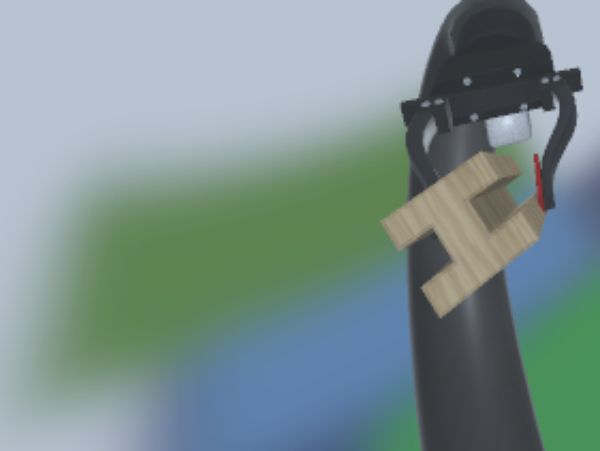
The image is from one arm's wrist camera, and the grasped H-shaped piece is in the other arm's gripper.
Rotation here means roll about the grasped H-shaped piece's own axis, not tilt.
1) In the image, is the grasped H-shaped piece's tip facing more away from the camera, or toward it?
toward
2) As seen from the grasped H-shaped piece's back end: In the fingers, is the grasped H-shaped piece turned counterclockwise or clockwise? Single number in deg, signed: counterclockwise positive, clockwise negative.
-24
